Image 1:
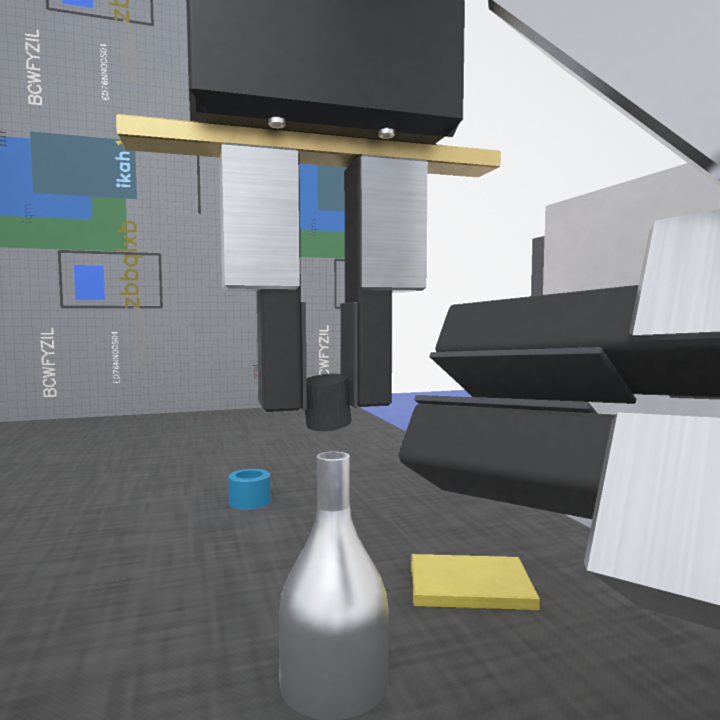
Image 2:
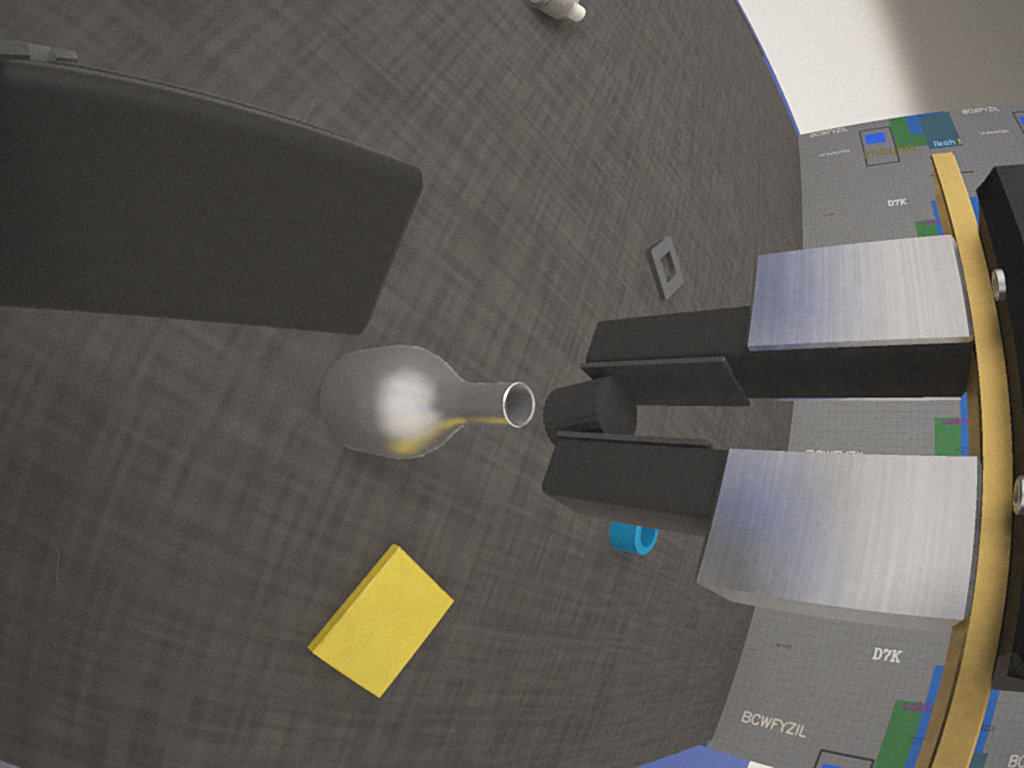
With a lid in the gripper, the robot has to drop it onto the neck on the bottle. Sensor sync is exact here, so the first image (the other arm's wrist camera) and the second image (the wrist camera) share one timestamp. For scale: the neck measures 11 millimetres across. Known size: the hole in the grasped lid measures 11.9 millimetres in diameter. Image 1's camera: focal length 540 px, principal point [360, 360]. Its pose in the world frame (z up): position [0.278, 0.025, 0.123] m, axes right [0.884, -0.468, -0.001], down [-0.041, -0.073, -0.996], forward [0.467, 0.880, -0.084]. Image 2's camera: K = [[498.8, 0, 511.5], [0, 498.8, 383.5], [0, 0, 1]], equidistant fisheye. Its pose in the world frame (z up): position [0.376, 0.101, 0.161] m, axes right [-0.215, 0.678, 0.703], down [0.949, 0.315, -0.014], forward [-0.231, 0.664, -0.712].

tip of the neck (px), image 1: [333, 455]
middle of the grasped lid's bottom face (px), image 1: [329, 423]
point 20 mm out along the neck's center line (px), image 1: [332, 395]
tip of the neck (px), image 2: [520, 404]
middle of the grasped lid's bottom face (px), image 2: [565, 419]
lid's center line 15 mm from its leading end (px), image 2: [615, 410]
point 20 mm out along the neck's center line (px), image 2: [586, 406]
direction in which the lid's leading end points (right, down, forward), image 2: [-0.67, 0.18, 0.72]
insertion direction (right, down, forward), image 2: [-0.70, 0.01, 0.71]
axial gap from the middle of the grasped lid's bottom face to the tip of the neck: 9.5 mm
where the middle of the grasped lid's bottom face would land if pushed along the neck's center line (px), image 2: [536, 418]
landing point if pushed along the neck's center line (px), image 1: [329, 450]

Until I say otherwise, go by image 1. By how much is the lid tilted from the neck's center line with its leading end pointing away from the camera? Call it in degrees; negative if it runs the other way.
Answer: 8

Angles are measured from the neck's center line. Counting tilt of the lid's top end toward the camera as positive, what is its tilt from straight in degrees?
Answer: 8°

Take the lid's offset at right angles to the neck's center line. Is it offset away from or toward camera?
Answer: Away

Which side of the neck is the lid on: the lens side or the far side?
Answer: the far side

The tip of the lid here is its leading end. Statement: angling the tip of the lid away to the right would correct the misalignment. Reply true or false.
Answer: false

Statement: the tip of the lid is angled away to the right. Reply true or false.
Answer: true

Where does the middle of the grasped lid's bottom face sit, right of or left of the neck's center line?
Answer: left

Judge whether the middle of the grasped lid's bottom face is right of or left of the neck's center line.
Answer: left
